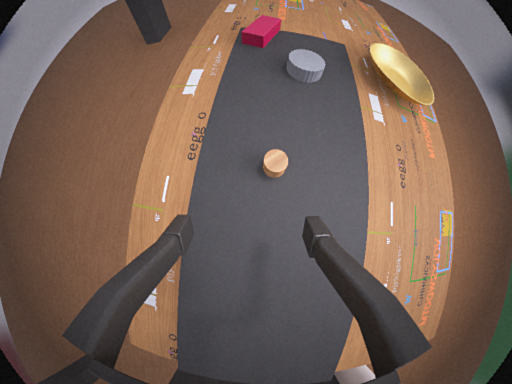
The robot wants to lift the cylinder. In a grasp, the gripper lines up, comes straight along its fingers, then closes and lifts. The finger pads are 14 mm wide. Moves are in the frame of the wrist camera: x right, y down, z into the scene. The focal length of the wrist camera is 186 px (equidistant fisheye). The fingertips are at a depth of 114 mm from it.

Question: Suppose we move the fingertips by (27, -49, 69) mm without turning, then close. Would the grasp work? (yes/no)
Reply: no

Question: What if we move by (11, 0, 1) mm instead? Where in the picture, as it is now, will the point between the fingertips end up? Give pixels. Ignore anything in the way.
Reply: (265, 226)

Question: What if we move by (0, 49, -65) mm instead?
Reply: (242, 371)

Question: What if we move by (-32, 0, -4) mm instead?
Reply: (195, 227)

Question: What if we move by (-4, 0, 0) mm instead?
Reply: (241, 227)
